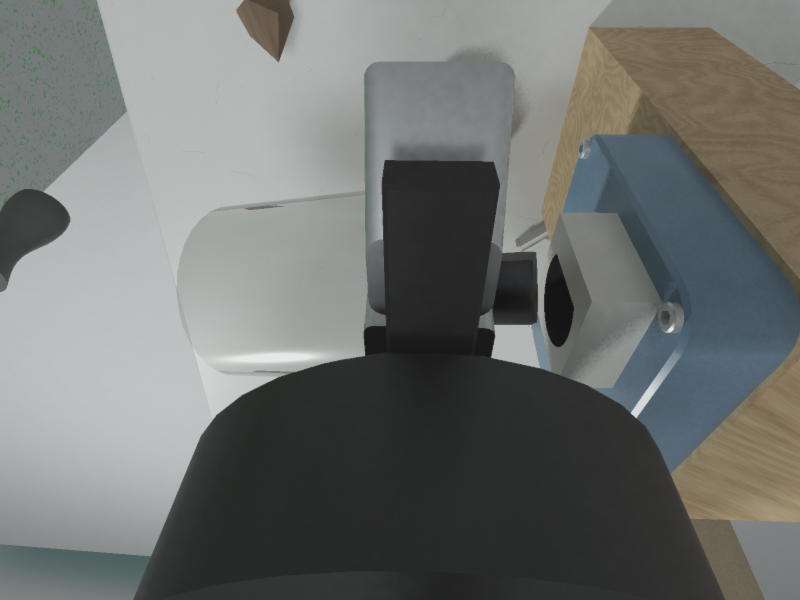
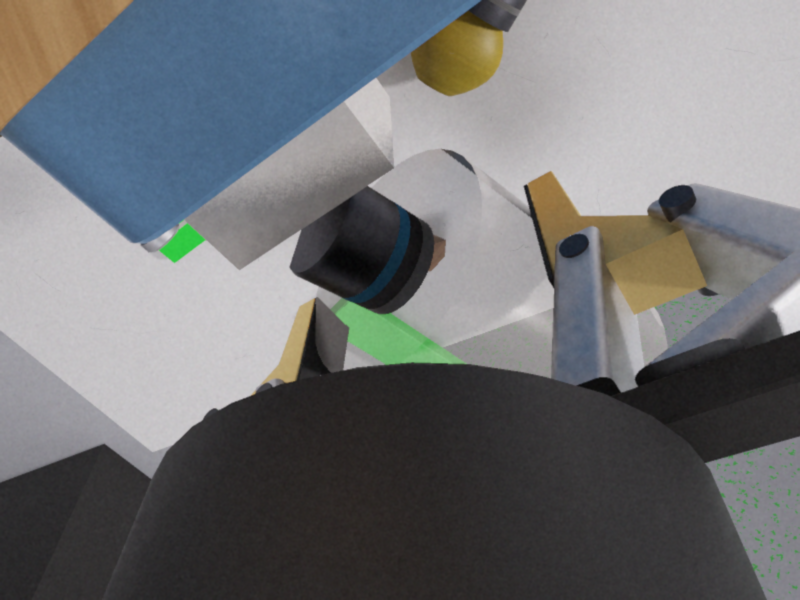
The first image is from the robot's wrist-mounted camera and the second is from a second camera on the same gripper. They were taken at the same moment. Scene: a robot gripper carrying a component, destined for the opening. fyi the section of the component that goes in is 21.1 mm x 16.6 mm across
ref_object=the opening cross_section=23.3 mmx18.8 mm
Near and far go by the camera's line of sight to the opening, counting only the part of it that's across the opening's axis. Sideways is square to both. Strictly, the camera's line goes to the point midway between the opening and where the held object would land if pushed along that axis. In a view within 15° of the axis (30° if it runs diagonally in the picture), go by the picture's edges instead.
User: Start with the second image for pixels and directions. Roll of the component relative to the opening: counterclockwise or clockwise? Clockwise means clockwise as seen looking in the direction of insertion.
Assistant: Counterclockwise
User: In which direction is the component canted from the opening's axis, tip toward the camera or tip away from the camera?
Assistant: Toward
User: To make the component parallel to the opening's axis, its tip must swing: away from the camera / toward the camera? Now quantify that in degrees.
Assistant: 4.6 degrees away
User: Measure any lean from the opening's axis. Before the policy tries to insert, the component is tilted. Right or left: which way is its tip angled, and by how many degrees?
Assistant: Left, 17.6 degrees
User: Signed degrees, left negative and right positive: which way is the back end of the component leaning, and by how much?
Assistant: +17.6°
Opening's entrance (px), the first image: (557, 299)
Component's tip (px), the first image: (535, 280)
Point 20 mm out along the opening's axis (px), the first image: (475, 298)
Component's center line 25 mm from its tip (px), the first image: (433, 284)
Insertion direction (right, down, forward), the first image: [1.00, 0.02, -0.03]
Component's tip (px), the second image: (317, 222)
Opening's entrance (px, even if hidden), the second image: (319, 177)
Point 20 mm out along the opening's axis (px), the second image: (387, 255)
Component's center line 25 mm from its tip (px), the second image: (415, 276)
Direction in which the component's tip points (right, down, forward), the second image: [-0.74, -0.37, -0.56]
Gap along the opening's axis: 6.6 mm
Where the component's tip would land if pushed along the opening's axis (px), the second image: (292, 195)
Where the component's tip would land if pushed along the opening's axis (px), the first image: (563, 280)
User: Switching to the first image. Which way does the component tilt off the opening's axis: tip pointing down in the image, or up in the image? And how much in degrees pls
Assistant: 2.9 degrees up
